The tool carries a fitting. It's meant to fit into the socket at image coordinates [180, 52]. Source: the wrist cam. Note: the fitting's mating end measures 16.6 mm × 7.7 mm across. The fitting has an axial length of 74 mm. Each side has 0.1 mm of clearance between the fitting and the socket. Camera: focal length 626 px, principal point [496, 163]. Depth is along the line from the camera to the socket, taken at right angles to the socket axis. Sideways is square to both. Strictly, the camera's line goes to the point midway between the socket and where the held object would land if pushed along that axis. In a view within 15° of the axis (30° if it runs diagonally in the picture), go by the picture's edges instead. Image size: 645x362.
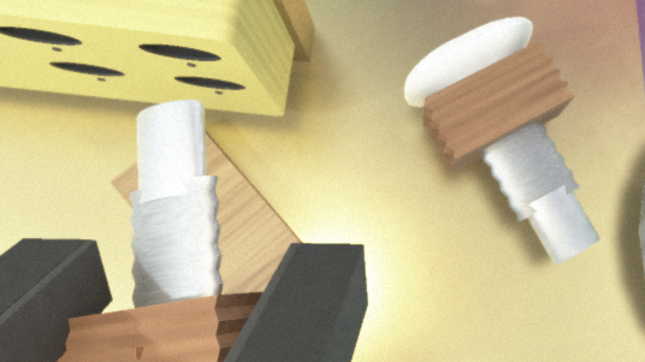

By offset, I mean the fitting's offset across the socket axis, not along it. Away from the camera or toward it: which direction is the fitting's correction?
Away from the camera.
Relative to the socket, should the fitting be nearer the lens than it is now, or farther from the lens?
Farther
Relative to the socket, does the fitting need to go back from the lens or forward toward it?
Back from the lens, 9.1 mm.
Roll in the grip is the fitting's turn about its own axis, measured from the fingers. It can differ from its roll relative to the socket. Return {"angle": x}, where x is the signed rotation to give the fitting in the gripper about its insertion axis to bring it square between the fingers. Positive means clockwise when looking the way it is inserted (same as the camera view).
{"angle": 20}
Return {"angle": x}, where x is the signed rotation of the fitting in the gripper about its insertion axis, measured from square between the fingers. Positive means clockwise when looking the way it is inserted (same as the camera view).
{"angle": -20}
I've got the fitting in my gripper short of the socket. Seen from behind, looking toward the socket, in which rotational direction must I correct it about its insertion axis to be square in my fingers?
Clockwise
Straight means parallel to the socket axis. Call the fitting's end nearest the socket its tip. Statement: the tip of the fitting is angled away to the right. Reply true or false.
false
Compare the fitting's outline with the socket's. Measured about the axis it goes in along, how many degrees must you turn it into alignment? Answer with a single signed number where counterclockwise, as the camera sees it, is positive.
-27 degrees
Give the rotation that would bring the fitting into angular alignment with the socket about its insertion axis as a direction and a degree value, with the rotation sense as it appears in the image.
clockwise 27 deg
